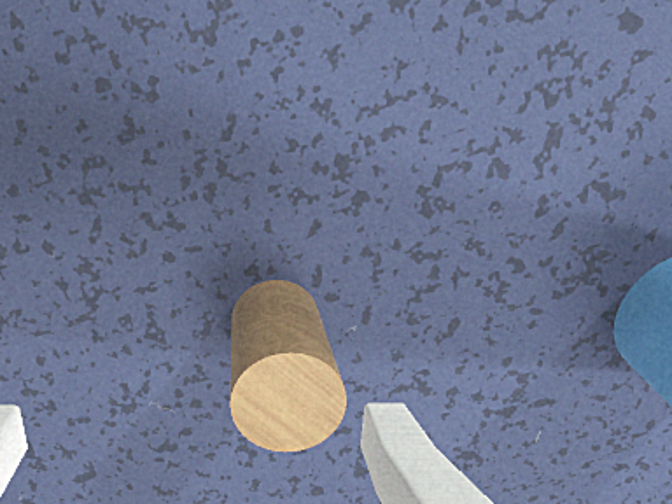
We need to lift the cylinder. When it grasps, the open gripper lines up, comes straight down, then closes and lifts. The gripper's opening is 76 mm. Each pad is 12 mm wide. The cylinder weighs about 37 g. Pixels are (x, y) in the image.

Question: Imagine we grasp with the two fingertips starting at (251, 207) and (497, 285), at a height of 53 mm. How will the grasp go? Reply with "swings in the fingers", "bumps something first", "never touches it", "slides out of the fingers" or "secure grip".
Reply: never touches it
